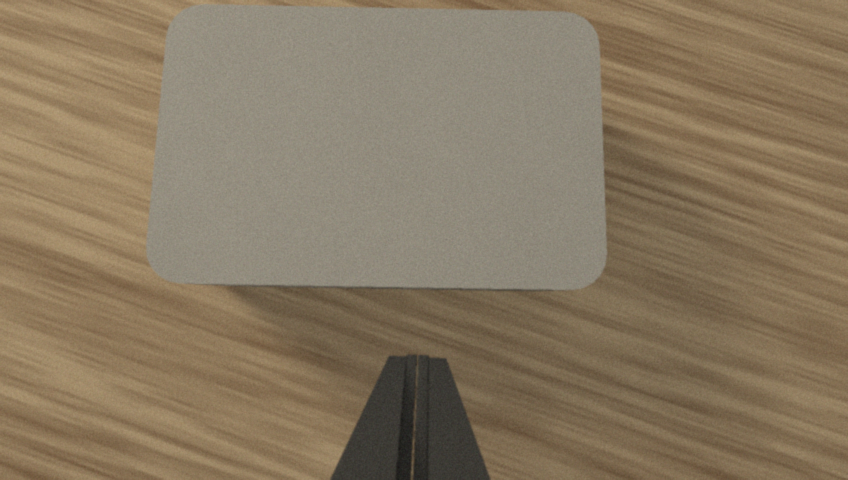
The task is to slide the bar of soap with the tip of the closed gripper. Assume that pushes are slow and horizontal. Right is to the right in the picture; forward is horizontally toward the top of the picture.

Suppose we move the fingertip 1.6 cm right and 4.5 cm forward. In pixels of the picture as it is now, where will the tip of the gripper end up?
(491, 162)

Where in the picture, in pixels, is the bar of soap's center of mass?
(385, 161)

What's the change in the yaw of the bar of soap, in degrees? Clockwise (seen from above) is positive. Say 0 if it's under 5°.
-28

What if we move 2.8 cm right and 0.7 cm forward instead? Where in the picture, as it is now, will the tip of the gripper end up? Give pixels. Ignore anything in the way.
(549, 337)

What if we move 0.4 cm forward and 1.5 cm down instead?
(417, 346)

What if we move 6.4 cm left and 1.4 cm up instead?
(51, 387)
